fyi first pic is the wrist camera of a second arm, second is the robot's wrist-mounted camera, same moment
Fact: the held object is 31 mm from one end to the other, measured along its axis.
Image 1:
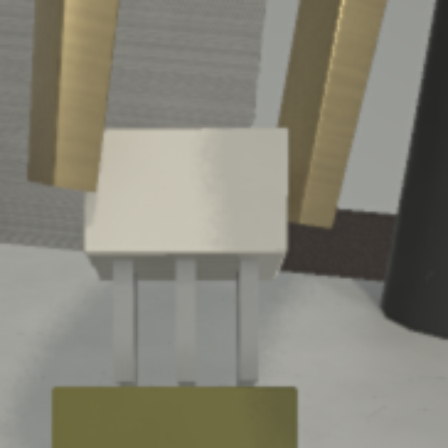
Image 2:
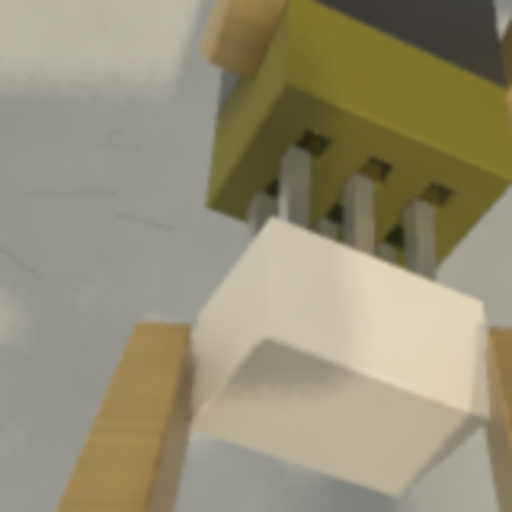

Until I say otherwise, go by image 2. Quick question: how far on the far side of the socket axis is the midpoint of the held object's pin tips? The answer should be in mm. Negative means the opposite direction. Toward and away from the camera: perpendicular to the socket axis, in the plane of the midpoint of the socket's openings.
0.5

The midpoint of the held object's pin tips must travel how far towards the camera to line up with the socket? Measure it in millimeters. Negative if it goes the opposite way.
0.5

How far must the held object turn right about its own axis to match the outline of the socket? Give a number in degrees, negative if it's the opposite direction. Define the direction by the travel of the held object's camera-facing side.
-2

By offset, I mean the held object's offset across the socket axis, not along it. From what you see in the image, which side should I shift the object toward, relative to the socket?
The right

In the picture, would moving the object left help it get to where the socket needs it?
No

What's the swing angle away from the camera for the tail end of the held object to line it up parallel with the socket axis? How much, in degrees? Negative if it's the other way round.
0

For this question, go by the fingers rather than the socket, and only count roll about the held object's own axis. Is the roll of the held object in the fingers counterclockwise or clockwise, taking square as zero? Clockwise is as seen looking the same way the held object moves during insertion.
clockwise
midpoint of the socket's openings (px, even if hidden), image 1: x=174, y=392
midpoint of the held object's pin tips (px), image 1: x=186, y=384
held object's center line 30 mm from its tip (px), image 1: x=186, y=157
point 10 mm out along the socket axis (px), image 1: x=174, y=316
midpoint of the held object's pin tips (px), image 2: x=340, y=205
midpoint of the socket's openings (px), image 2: x=358, y=195
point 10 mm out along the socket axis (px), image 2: x=358, y=258
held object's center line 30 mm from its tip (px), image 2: x=337, y=417
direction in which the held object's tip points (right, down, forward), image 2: [0.03, -0.76, 0.65]
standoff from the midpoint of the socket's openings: 1.2 mm
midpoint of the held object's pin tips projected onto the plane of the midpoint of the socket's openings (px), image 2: x=340, y=198
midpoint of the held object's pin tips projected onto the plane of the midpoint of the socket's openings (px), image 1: x=186, y=393
